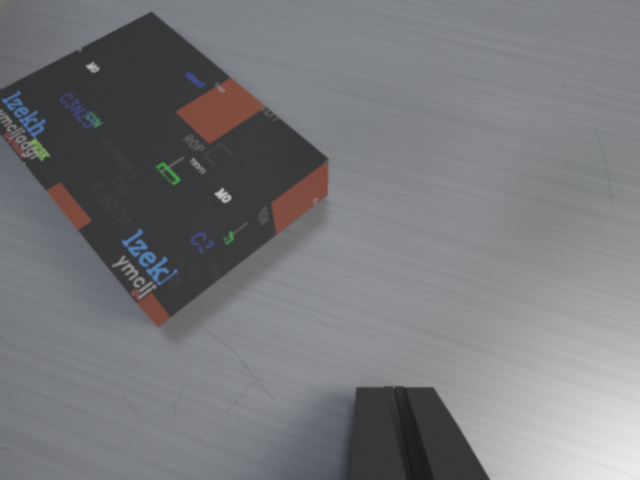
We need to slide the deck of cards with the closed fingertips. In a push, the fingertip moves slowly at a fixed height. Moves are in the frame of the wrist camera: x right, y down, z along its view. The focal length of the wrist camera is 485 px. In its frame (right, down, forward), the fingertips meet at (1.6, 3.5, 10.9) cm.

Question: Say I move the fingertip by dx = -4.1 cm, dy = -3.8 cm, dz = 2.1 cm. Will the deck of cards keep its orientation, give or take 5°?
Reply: Yes.

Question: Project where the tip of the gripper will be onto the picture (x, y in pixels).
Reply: (229, 229)
